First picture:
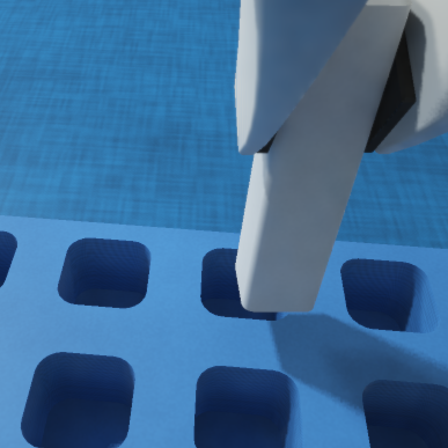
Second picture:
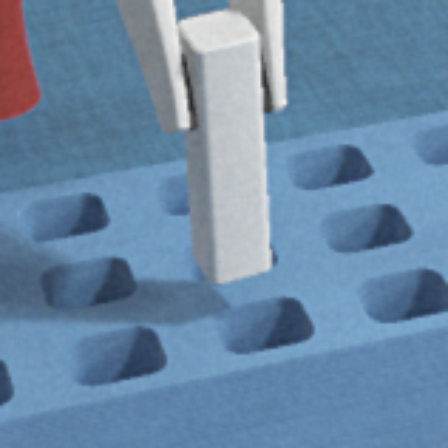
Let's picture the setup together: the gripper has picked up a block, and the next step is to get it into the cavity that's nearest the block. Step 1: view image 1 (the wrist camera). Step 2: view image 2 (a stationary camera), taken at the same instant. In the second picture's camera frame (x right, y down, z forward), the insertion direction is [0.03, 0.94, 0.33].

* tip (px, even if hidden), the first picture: [272, 287]
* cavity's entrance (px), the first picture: [245, 282]
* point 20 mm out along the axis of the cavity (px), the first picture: [258, 219]
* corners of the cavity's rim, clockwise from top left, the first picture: [202, 246], [287, 252], [293, 322], [199, 314]
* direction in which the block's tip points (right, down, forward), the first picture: [-0.03, 0.74, 0.67]
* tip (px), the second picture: [231, 262]
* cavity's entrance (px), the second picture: [263, 325]
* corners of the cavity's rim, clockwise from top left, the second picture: [207, 311], [296, 293], [320, 338], [228, 358]
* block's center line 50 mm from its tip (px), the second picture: [219, 62]
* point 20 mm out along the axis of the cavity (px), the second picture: [257, 242]
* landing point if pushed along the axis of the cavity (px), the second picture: [235, 306]
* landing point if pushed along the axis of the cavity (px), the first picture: [264, 318]

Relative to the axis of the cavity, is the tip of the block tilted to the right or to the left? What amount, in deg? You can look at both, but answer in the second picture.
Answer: left, 1 degree

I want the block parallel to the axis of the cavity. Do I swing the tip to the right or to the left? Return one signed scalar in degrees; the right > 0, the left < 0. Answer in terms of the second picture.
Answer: +1

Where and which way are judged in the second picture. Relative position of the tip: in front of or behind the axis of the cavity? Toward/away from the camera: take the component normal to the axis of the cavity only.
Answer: behind

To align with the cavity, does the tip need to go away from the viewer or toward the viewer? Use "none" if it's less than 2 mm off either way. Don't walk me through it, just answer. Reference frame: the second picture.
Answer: toward

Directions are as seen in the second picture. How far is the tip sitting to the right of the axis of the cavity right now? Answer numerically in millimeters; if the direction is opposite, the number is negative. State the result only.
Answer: -5.8

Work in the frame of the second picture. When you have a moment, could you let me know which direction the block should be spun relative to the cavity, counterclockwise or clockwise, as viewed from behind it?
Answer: Clockwise

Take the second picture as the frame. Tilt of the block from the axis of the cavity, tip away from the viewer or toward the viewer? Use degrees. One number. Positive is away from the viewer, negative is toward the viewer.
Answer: +5

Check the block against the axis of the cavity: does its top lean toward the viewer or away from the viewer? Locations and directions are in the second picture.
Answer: toward

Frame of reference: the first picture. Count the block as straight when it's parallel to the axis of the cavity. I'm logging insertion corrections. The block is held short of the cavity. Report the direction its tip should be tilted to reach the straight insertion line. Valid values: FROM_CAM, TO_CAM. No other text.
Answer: FROM_CAM
